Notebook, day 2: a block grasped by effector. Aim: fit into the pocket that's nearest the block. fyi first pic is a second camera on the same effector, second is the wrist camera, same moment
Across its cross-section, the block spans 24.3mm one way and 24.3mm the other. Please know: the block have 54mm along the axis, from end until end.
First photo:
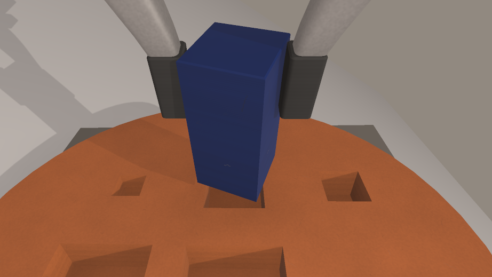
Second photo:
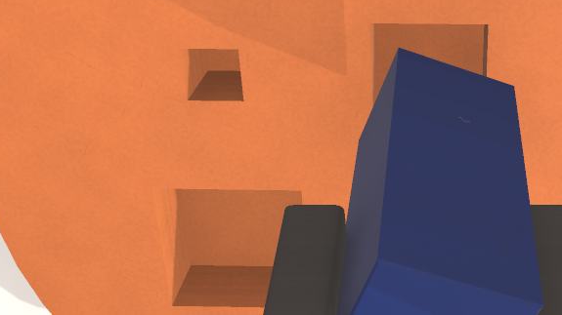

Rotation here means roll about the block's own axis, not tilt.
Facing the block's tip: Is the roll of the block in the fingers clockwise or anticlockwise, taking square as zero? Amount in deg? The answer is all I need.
anticlockwise, 21°
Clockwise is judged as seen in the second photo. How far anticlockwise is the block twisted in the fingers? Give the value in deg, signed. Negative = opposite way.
-21
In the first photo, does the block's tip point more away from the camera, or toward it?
away
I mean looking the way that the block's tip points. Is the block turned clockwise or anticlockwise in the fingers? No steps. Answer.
clockwise
